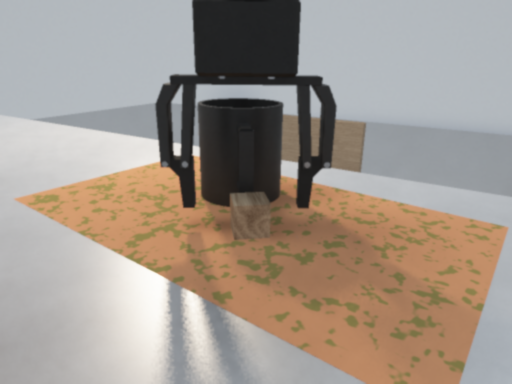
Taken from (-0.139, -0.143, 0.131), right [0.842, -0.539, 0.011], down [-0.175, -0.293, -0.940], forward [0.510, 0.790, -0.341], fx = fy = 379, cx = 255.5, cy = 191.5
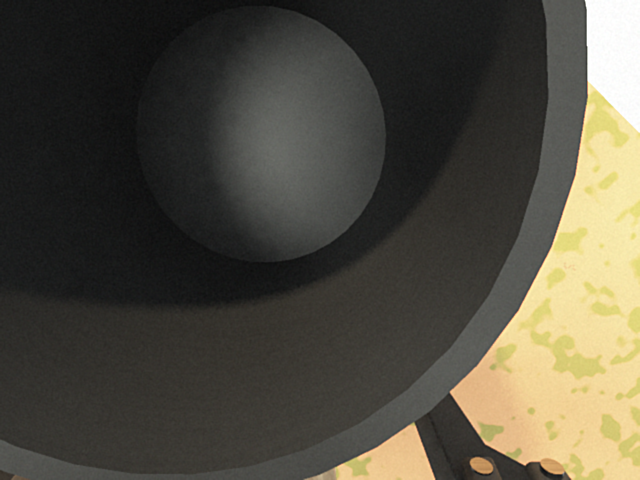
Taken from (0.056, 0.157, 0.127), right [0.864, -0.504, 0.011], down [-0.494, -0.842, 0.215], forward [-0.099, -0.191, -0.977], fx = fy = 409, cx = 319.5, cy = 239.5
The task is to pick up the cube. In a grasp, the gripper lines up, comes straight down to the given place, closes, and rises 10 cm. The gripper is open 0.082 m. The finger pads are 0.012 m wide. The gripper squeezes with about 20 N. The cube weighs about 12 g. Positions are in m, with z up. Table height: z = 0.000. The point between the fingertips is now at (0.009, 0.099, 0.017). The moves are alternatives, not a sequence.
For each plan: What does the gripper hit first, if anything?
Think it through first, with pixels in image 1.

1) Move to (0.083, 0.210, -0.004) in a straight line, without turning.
Path of the gripper's tip: (246, 205) to (251, 179)
Height above the table: 0.017 m to -0.004 m
After 0.045 m, a finger hits the mug at (203, 105).
Answer: The mug

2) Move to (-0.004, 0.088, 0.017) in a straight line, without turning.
Path of the gripper's tip: (246, 205) to (239, 213)
Height above the table: 0.017 m to 0.017 m
Nothing is in the way.
Answer: Nothing
